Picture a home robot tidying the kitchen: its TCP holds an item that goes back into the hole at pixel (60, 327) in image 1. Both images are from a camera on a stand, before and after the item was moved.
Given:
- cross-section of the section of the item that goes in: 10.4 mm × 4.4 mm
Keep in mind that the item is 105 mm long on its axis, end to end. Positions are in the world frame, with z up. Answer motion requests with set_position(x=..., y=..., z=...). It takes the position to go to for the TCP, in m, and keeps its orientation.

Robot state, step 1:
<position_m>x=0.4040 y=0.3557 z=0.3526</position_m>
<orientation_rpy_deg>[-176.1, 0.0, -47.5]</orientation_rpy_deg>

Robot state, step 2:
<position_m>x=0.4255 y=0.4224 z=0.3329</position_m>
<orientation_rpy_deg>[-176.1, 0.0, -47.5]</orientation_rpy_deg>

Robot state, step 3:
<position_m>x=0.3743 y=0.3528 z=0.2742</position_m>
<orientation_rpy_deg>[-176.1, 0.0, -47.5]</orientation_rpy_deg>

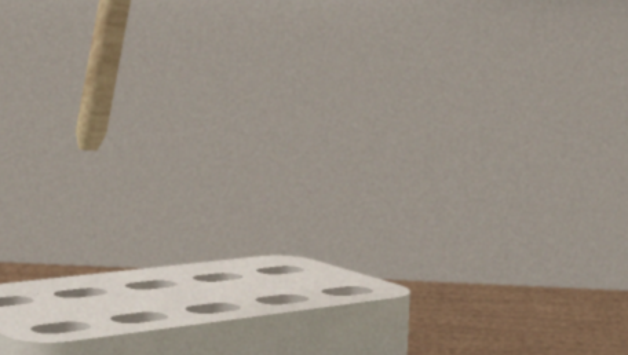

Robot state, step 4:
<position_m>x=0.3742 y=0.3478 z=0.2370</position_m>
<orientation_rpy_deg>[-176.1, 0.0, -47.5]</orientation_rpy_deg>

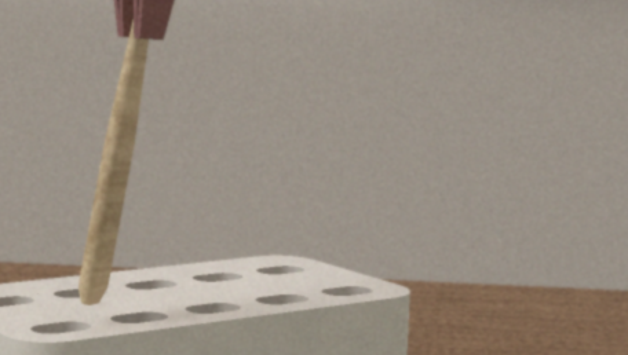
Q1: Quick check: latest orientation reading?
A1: [-176.1, 0.0, -47.5]
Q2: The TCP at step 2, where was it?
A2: x=0.4255 y=0.4224 z=0.3329
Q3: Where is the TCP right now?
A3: x=0.3742 y=0.3478 z=0.2370
